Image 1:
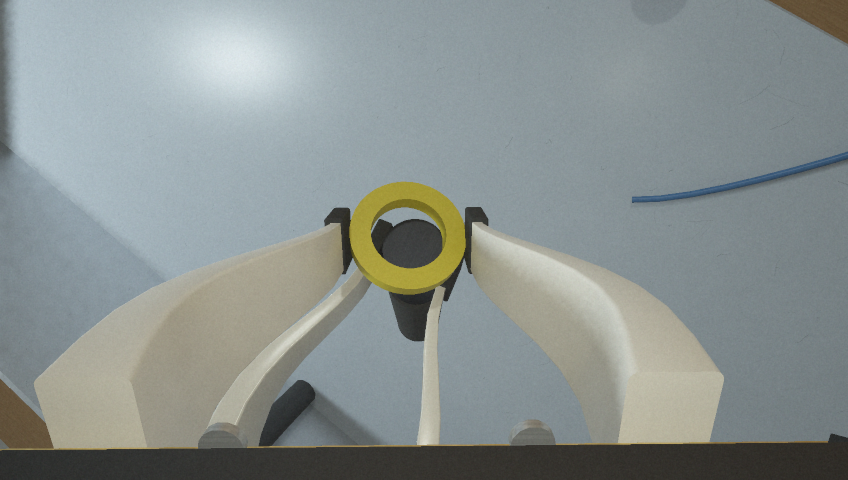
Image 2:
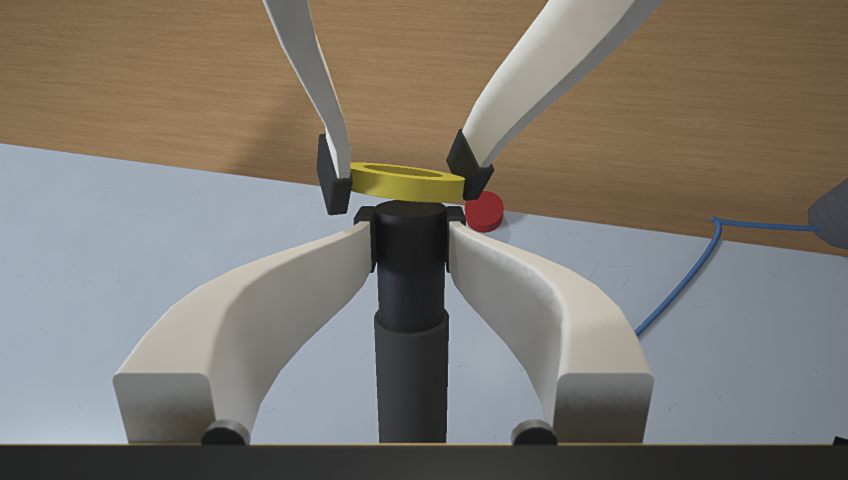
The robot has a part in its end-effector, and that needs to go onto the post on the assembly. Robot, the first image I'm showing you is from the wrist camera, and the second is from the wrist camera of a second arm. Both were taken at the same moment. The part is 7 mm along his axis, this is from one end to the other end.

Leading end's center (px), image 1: [406, 240]
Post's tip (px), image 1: [414, 248]
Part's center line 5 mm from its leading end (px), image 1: [408, 234]
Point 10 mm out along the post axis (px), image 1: [414, 239]
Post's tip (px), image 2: [410, 207]
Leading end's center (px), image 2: [401, 191]
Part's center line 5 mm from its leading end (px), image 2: [402, 176]
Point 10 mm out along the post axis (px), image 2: [410, 179]
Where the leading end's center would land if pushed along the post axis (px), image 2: [401, 207]
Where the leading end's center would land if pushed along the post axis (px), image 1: [407, 245]
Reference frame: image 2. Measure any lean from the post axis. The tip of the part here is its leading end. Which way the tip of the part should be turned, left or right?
It should be turned to the right.
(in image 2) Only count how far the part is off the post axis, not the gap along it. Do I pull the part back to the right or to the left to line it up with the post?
right
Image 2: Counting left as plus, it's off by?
3.3 mm
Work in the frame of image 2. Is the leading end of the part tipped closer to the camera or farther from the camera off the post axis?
Closer
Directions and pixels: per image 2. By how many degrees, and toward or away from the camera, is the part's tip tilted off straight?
5.1 degrees, toward the camera.
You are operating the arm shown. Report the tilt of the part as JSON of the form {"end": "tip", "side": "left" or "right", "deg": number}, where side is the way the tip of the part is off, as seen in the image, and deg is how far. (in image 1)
{"end": "tip", "side": "left", "deg": 8.7}
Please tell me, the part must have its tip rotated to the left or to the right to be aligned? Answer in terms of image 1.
To the right.
